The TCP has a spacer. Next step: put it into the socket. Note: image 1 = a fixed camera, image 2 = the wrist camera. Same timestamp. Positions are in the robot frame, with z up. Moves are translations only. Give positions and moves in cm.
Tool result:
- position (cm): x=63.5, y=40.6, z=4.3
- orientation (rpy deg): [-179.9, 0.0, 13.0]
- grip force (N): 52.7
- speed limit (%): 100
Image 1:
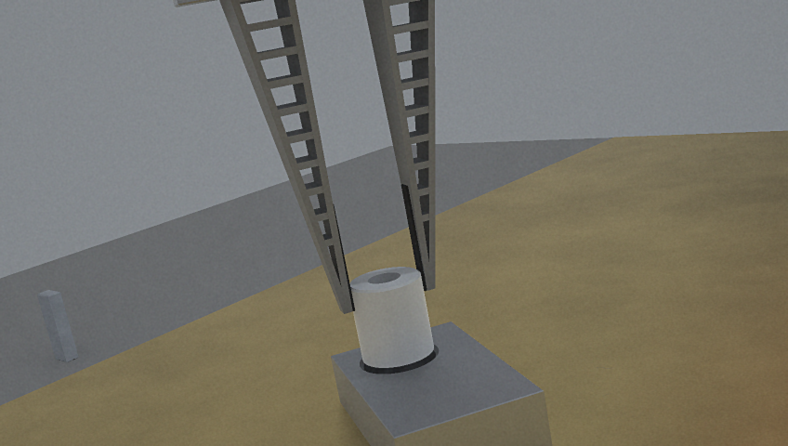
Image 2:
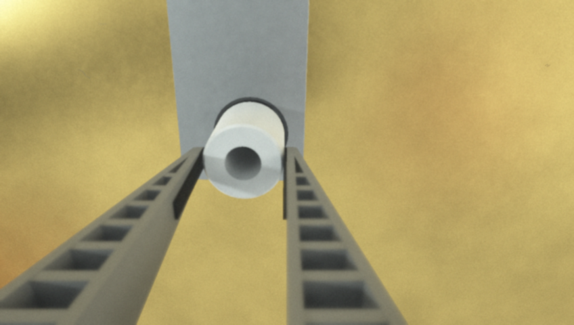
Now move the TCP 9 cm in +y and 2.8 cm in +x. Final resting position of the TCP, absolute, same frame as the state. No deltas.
x=66.3, y=49.6, z=4.3
